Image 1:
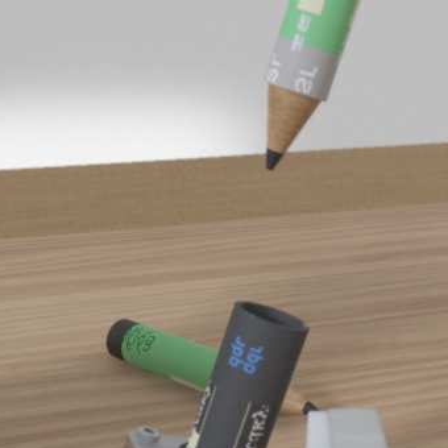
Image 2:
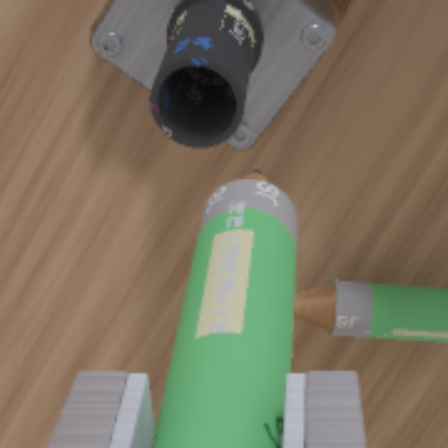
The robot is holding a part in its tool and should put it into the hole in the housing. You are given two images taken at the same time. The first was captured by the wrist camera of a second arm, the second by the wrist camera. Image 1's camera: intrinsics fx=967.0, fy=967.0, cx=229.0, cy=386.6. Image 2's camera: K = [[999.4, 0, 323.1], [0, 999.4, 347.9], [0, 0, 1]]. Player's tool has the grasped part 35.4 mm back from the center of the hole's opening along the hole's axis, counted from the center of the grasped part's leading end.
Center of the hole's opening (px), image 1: (272, 315)
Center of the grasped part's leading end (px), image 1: (269, 169)
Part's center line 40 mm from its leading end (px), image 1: (319, 16)
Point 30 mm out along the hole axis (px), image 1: (309, 208)
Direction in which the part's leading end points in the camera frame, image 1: [-0.31, 0.91, 0.29]
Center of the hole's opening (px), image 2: (197, 104)
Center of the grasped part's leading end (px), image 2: (256, 173)
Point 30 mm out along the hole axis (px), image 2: (181, 160)
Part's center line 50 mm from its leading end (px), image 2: (238, 310)
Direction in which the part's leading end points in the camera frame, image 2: [0.00, -0.57, 0.82]
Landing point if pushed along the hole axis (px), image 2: (265, 105)
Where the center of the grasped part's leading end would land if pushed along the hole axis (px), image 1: (227, 294)
